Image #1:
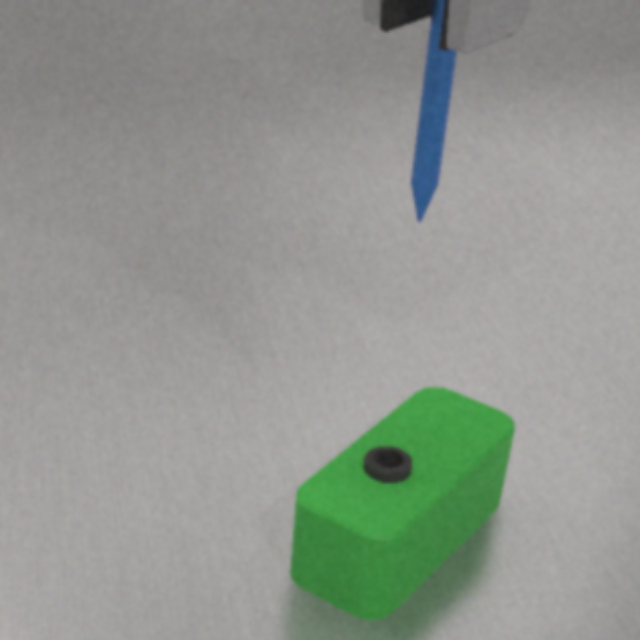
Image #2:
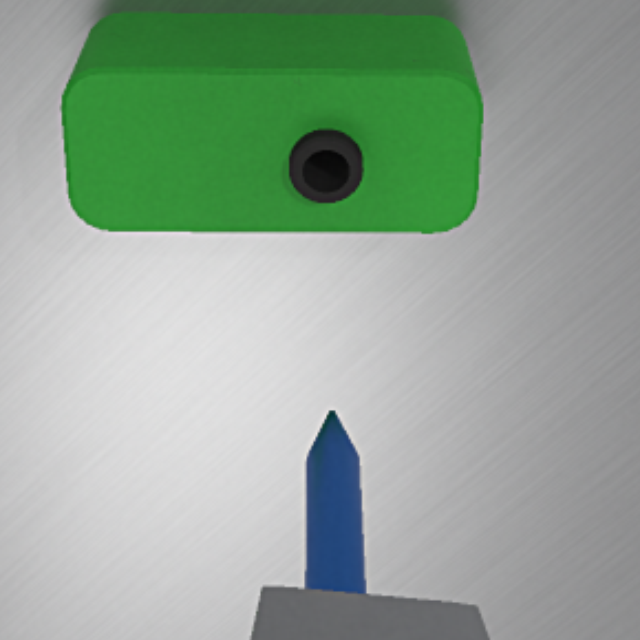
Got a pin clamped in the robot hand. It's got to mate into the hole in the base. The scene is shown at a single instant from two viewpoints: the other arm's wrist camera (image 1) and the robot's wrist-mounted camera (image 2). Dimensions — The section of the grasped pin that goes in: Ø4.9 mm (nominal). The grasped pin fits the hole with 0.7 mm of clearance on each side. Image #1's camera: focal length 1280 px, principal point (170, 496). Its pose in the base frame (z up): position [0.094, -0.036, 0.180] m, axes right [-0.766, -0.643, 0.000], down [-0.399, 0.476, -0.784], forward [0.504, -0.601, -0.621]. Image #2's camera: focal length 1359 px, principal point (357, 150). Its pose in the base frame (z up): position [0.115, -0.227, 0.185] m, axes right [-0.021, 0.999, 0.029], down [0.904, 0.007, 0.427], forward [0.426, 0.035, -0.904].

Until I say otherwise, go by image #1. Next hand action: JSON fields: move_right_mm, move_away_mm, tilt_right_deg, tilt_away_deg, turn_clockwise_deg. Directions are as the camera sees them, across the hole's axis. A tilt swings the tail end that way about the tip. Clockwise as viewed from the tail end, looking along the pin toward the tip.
{"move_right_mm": 0.1, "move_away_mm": 0.1, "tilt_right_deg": 0, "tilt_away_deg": 0, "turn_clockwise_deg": 0}
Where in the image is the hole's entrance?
(388, 458)
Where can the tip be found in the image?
(419, 221)
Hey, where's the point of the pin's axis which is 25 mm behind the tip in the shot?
(437, 83)
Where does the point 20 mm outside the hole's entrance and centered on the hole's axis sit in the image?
(399, 375)
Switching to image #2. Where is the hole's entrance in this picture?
(326, 171)
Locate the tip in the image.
(332, 413)
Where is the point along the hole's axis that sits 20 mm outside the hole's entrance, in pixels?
(327, 246)
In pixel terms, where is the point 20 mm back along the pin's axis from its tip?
(334, 557)
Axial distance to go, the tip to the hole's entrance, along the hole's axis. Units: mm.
52.7 mm
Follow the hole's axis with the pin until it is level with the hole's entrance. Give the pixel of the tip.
(327, 171)
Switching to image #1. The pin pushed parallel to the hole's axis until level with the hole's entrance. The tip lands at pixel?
(388, 458)
